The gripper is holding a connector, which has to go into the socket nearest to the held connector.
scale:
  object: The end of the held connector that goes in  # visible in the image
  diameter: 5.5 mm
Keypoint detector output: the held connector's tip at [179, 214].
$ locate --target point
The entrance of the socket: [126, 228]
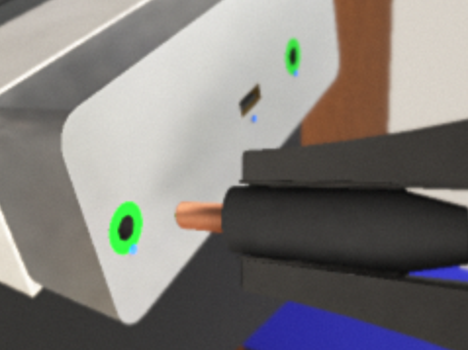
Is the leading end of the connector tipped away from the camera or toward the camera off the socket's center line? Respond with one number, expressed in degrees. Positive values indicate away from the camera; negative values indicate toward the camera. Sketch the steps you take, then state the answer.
If it were straight, the connector would be seen about 60° from end-on
It's seen about 62° from end-on
Its rear end leans 62 - 60 = 2° away from the camera, so its leading end points toward the camera
Answer: -2
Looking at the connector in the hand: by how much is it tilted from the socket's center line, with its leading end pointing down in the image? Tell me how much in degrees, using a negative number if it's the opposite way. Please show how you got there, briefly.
Leading end at [179, 214]
30 mm back along its center line: [357, 227]
If it were straight, that would be at [353, 252]
The difference has a component of 25.8 px up in the image
At about 6.45 px/mm, that's 25.8 / 6.45 = 4.0 mm
Its rear end leans asin(4.0 / 30) = 8° that way, so its leading end points down in the image
Answer: 8
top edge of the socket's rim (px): [129, 214]
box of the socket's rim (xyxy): [117, 214, 134, 241]
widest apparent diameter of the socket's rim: 27 px
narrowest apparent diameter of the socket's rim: 16 px
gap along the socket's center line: 11.1 mm
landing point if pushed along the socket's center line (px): [133, 204]
